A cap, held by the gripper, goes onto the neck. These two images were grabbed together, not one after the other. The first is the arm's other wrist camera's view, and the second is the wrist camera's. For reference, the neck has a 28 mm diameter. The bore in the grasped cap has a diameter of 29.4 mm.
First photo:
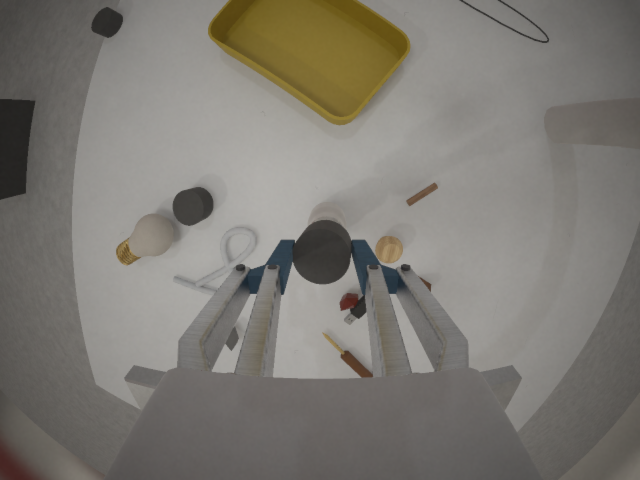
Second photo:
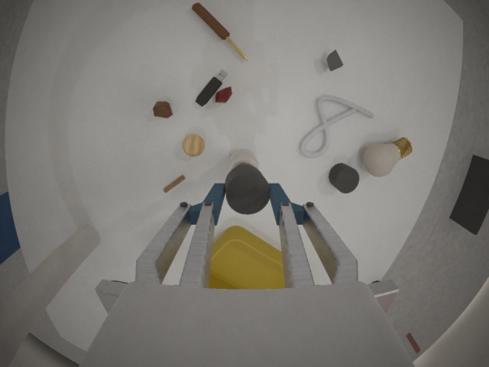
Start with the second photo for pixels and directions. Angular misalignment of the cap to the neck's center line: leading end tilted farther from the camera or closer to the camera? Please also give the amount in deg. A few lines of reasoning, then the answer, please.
Leading end at (244, 184)
20 mm back along its center line: (247, 192)
If it were straight, that would be at (245, 192)
The difference has a component of 0.2 px farther from the camera
At about 1.23 px/mm, that's 0.2 / 1.23 = 0.2 mm
Its tail end leans asin(0.2 / 20) = 1° that way, so its leading end points closer to the camera
Final answer: 1° closer
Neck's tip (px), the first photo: (326, 234)
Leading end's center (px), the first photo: (325, 245)
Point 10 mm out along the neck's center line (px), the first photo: (326, 238)
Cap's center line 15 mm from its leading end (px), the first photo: (322, 252)
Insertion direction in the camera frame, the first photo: [0.03, -0.28, 0.96]
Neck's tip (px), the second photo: (244, 174)
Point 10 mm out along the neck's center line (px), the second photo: (244, 177)
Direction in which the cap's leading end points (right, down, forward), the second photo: [-0.12, -0.31, 0.94]

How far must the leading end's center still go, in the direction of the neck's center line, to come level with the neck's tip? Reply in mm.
Can't tell exactly at this size: roughly 23 to 45 mm. A closer look would help.
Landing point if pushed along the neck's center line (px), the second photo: (244, 174)
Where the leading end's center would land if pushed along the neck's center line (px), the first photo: (326, 233)

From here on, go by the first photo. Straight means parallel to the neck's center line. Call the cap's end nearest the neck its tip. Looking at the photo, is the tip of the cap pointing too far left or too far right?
It's pointing too far right.

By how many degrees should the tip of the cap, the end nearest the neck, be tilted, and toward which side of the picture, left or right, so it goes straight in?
6° to the left
